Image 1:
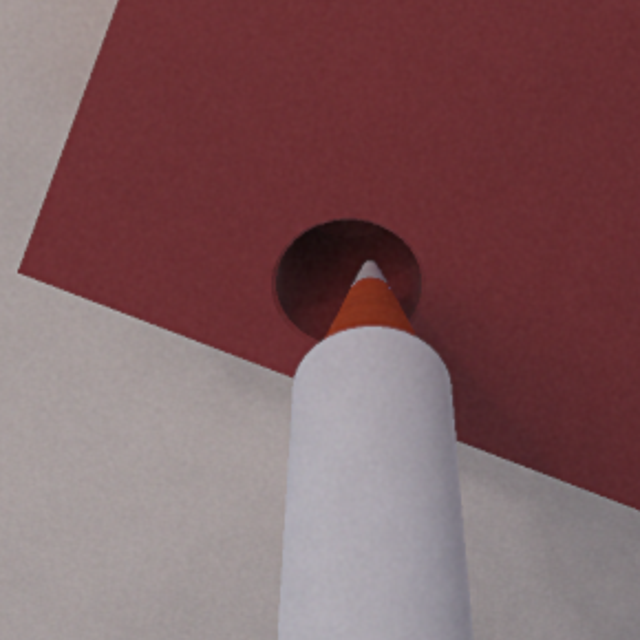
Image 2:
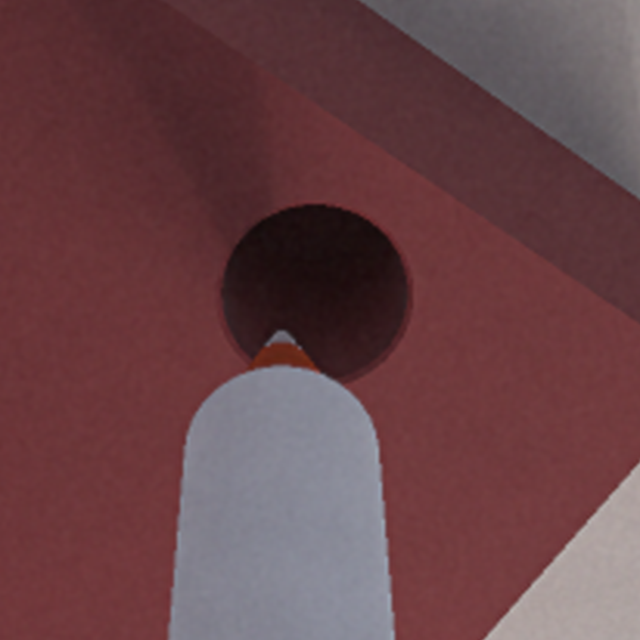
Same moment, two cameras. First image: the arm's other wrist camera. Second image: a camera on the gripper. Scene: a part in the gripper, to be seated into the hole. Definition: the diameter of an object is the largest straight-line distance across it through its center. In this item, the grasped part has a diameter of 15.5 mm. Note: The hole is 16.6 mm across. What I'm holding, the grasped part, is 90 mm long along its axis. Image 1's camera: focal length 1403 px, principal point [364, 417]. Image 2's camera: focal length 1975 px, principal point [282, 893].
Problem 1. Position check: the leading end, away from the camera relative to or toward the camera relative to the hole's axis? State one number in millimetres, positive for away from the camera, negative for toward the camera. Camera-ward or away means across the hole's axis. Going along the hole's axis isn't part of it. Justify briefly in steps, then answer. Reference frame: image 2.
Image 2: leading end at [281, 339], hole at [314, 298]
Image 1: leading end at [370, 267], hole at [348, 287]
Let g be the gap along the axis, d the offset away from image 2's camera, and s the offset to the right in image 2
s ≈ -2.9 mm
In image 2 it looks 3.4 mm out along the axis: 0.41 g + 0.91 d + 0.02 s = 3.4
In image 1 it looks -2.3 mm out along the axis: 0.5 g - 0.85 d + 0.16 s = -2.3
Solving: g = 1.6 mm, d = 3.1 mm
=> 3.1
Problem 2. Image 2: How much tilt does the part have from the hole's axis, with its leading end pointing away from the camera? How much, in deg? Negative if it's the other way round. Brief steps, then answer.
If it were straight, the part would be seen about 26° from end-on
It's seen about 23° from end-on
Its tail end leans 26 - 23 = 3° toward the camera, so its leading end points away from the camera
=> 3
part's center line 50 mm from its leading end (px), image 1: [374, 586]
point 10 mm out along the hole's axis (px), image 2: [315, 348]
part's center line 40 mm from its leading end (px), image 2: [281, 562]
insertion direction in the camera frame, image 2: [0.00, -0.66, 0.75]
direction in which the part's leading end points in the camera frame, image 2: [0.00, -0.63, 0.78]
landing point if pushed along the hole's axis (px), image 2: [281, 331]
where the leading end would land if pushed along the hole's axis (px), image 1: [370, 259]
